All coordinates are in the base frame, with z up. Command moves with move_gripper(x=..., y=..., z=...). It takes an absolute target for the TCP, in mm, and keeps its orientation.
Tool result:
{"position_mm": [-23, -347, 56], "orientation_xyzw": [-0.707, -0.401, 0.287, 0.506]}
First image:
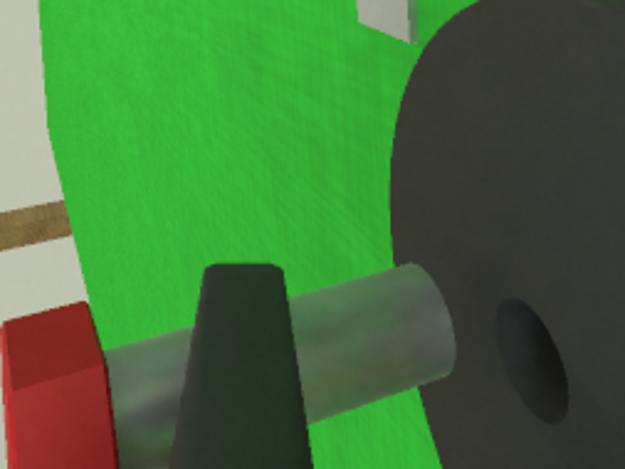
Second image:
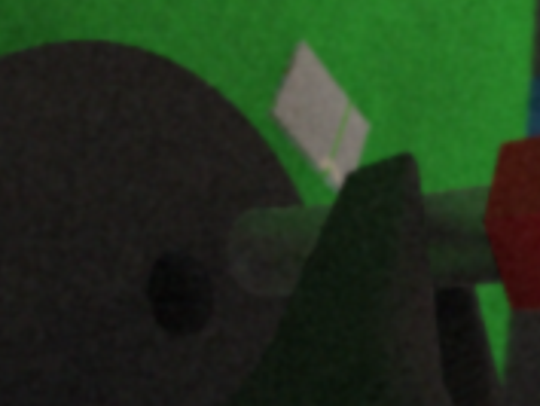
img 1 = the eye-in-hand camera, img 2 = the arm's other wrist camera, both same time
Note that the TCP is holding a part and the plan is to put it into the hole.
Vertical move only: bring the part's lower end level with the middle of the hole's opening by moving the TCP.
move_gripper(x=-23, y=-347, z=47)
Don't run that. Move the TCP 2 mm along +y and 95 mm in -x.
move_gripper(x=-118, y=-345, z=56)
